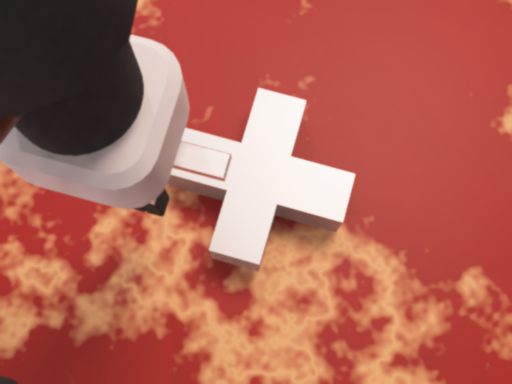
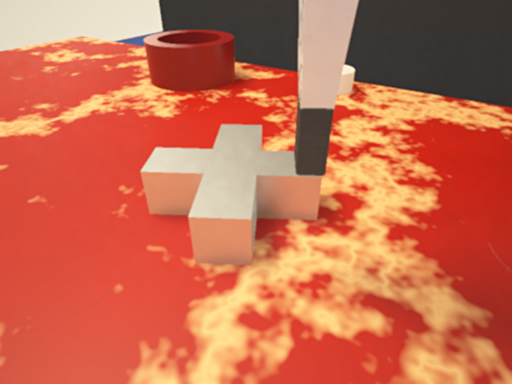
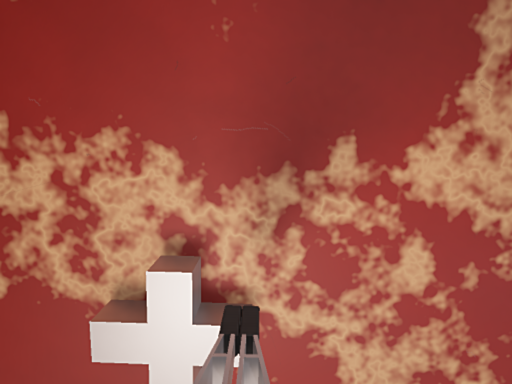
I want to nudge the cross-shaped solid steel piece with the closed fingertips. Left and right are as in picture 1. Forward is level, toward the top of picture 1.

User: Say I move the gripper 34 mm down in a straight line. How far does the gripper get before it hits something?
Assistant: All the way
